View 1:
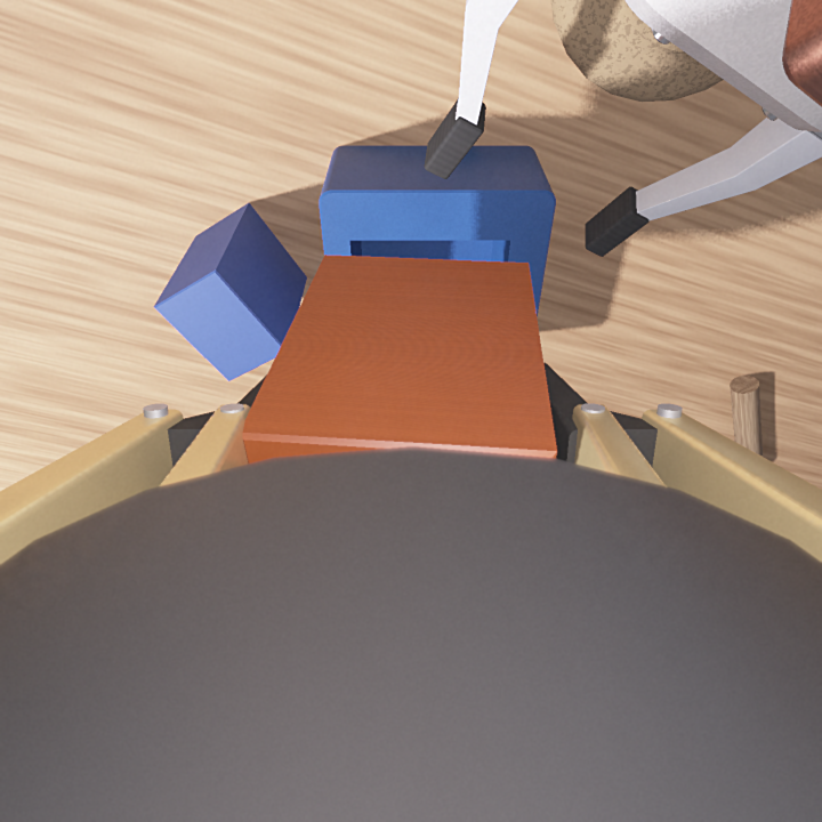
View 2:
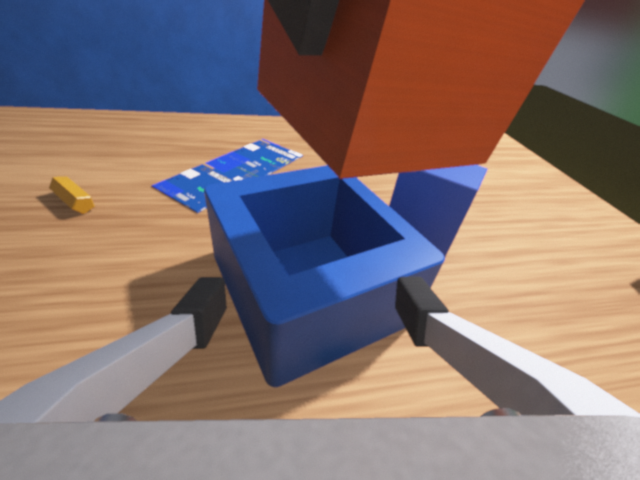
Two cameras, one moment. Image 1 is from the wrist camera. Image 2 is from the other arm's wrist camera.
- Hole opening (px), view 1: [428, 309]
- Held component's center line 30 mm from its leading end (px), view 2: [398, 26]
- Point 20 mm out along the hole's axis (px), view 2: [323, 179]
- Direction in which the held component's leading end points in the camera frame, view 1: [0.09, -0.62, 0.78]
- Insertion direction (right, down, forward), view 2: [-0.10, 0.76, 0.65]

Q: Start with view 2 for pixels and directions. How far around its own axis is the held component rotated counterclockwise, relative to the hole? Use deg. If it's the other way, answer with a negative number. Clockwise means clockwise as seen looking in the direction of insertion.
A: 0.0
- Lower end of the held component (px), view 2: [367, 127]
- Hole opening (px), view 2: [319, 216]
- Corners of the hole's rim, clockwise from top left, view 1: [349, 240], [510, 240], [495, 367], [359, 367]
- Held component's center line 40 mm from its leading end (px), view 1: [413, 424]
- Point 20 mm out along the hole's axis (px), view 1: [429, 338]
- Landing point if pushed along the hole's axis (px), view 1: [422, 266]

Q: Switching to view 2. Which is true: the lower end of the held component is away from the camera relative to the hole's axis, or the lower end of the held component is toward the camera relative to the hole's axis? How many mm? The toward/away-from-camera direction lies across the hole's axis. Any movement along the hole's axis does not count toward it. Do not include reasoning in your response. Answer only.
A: Toward, 13.9 mm

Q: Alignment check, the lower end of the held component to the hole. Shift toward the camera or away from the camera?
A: Away
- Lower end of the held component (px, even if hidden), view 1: [424, 344]

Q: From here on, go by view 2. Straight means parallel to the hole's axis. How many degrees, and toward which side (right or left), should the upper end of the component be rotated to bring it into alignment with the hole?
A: 6.1° to the left

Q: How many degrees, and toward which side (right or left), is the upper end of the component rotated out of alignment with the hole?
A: 6.1° to the right
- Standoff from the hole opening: 50.5 mm
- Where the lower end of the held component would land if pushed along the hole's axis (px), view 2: [344, 239]

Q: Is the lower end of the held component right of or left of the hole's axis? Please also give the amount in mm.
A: Right, 13.4 mm

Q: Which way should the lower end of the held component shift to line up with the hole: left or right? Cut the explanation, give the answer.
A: Left

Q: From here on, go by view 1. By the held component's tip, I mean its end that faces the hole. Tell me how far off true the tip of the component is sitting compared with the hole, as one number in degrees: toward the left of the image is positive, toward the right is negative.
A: -4.8°

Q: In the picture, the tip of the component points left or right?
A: right
